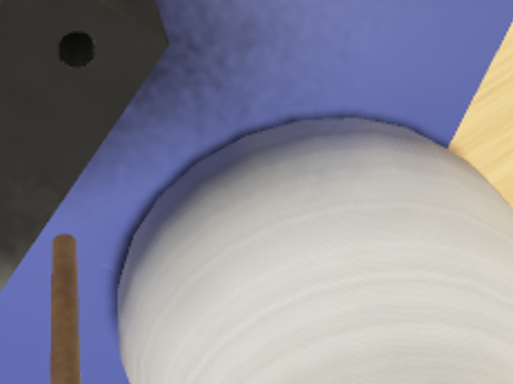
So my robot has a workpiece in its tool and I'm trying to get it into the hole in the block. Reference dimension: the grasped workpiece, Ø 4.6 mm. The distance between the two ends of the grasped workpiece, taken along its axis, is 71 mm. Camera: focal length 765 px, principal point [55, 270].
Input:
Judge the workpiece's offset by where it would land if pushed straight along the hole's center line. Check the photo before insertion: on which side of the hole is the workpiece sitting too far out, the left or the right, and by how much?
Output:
The left, 2.4 mm

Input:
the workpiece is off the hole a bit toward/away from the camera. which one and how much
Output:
away, 33.6 mm

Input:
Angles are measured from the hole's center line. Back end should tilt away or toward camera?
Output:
toward

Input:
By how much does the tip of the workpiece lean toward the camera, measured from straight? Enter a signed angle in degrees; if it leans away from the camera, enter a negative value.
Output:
2°

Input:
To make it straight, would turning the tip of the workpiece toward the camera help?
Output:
No
